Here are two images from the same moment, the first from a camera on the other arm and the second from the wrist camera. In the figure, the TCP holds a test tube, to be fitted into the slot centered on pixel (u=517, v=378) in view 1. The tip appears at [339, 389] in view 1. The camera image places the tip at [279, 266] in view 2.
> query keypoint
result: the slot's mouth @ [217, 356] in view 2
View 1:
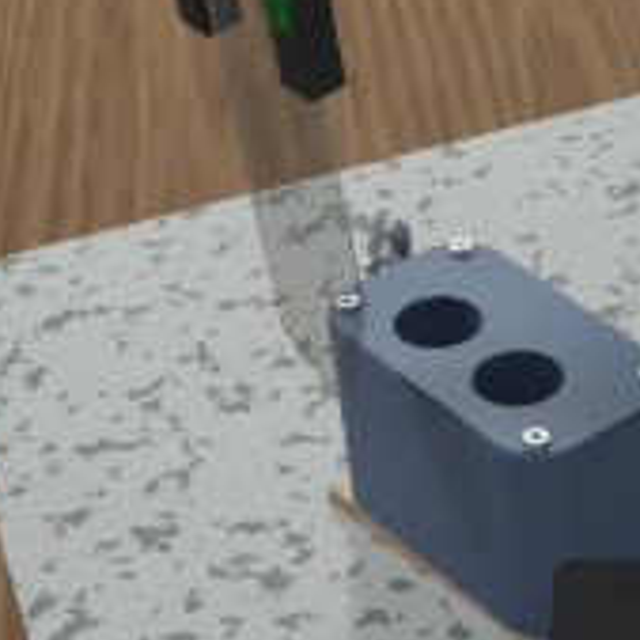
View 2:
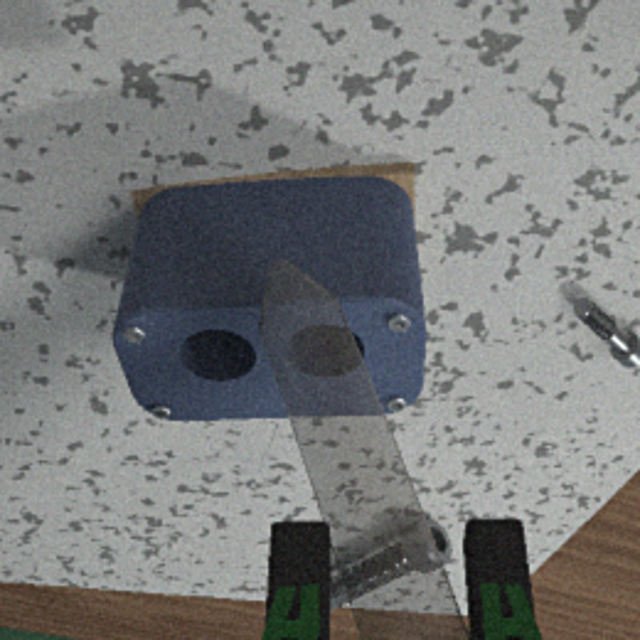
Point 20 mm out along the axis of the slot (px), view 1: [510, 273]
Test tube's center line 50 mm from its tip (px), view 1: [270, 72]
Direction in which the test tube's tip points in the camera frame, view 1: [0.15, 0.86, 0.49]
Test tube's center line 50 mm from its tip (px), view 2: [373, 519]
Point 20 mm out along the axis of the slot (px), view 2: [208, 437]
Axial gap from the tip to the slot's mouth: 2.4 mm
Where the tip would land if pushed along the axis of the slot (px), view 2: [280, 257]
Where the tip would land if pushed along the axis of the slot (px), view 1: [340, 401]

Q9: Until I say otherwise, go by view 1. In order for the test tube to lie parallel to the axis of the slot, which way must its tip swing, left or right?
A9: Left

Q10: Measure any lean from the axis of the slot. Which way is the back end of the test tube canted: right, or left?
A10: It's canted left.

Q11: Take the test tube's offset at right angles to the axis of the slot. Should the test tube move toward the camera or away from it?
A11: away

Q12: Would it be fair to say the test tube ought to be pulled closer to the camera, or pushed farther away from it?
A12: pushed

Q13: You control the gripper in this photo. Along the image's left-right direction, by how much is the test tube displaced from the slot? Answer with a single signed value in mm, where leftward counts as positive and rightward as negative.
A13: +28.7 mm

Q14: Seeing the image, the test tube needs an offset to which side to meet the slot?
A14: The right

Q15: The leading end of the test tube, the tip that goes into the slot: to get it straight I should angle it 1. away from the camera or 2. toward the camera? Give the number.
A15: 1
